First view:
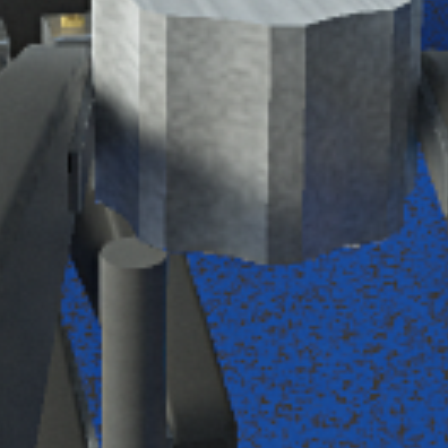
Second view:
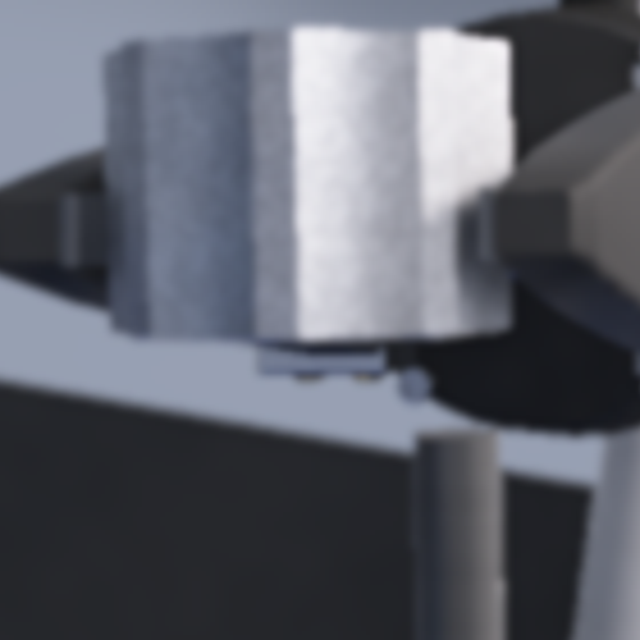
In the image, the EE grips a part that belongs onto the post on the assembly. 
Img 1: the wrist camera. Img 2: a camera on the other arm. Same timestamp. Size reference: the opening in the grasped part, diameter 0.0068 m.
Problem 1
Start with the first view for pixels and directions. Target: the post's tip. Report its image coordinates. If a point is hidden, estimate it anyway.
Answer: (134, 252)

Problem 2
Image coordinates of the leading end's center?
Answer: (255, 188)

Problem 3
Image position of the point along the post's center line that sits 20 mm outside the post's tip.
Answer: (134, 55)

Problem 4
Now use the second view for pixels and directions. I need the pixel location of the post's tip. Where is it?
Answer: (456, 432)

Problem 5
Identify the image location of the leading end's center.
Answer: (310, 330)

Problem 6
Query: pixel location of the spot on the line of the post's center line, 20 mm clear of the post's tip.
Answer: (453, 163)

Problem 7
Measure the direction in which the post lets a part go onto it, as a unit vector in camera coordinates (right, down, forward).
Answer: [0.02, 1.00, 0.07]

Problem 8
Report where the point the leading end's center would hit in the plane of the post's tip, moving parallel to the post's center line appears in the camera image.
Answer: (312, 428)

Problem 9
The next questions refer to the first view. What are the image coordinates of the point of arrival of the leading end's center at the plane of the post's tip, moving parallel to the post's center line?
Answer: (254, 262)

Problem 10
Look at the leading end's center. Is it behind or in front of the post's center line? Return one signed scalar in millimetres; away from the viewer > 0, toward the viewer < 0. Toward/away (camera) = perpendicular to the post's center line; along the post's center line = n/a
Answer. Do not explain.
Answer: -1.8
